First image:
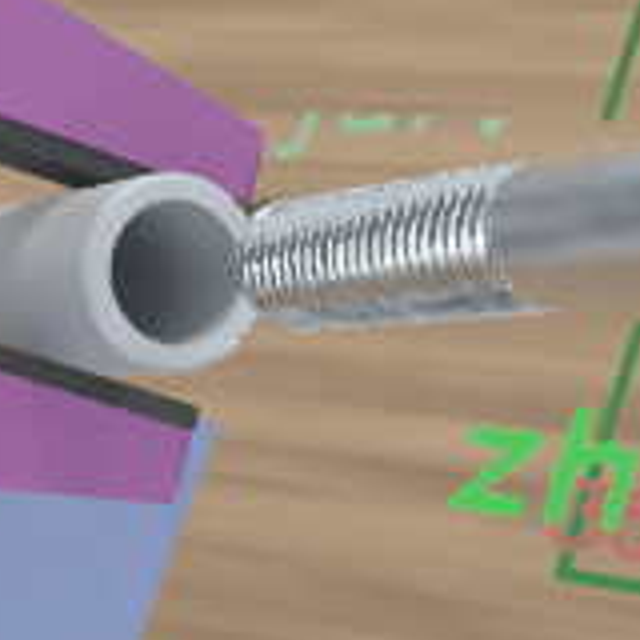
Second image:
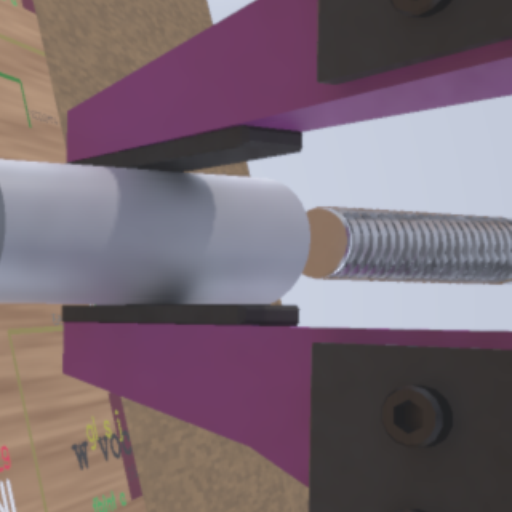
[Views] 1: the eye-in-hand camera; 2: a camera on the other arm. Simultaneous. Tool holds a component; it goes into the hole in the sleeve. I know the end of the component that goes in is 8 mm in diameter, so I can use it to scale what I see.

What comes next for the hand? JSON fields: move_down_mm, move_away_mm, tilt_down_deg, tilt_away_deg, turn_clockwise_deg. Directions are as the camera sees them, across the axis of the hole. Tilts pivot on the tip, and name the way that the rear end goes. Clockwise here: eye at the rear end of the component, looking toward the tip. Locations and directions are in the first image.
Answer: {"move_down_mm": -0.5, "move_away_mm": -2.5, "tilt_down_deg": 0, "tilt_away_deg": 0, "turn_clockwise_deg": 0}
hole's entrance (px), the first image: [177, 272]
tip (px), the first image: [290, 265]
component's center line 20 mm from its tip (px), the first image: [468, 243]
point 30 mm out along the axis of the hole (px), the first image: [420, 241]
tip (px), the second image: [316, 242]
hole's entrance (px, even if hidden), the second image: [257, 243]
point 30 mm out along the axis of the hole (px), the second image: [466, 252]
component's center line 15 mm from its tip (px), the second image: [417, 247]
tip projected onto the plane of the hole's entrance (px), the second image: [238, 239]
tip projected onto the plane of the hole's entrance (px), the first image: [211, 275]
